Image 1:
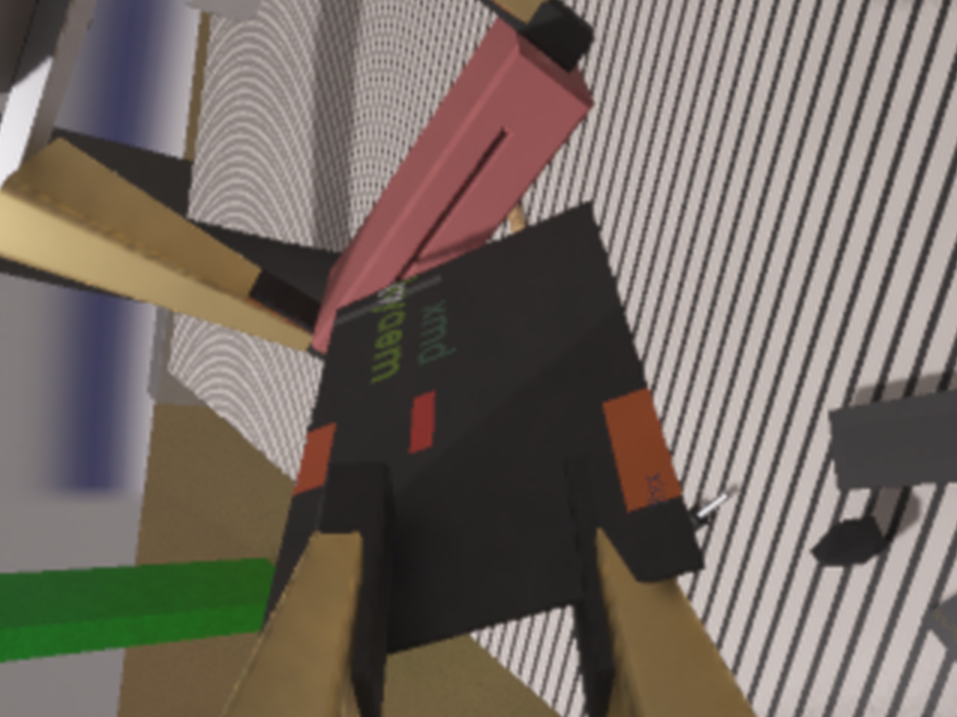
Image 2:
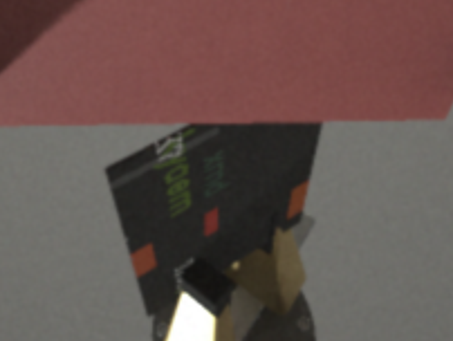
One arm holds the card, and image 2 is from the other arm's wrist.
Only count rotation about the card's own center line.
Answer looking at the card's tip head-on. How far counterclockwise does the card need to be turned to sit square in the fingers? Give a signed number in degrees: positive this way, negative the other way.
+23

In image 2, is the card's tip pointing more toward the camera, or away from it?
toward

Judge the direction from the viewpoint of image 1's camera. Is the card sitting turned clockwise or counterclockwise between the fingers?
counterclockwise

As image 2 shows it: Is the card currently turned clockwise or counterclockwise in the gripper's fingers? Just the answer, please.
clockwise

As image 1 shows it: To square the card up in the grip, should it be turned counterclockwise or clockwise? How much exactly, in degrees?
23° clockwise
